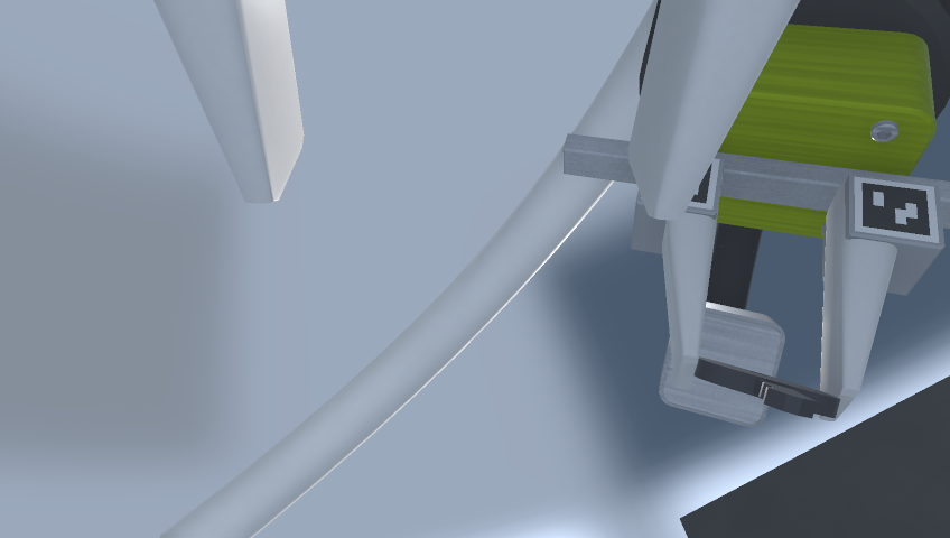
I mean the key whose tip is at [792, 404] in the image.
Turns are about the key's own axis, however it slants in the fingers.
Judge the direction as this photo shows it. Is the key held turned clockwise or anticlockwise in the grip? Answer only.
clockwise
